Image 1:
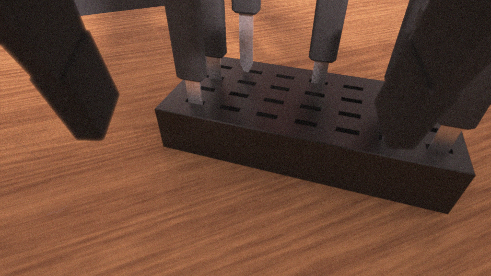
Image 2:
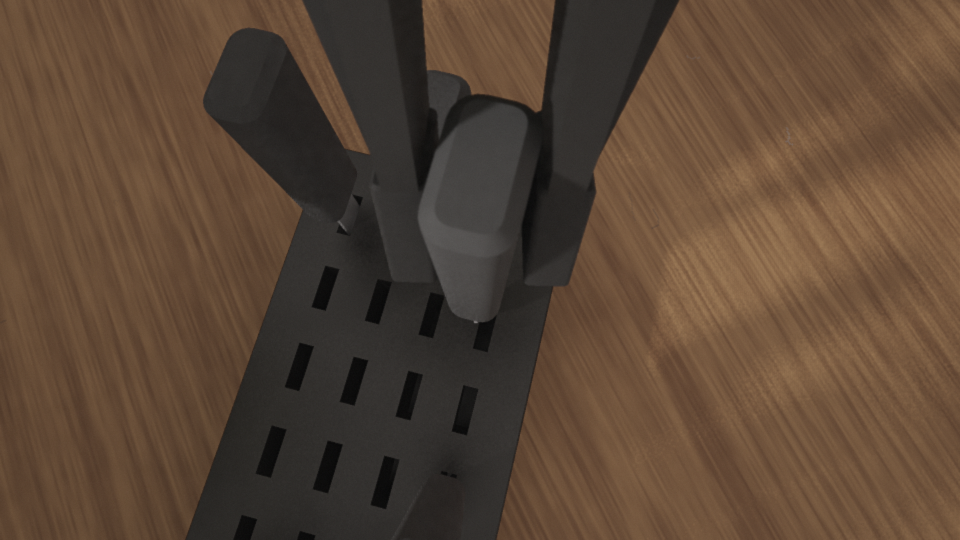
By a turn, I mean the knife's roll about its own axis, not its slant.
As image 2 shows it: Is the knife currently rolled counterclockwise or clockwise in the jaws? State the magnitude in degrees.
clockwise, 12.7 degrees
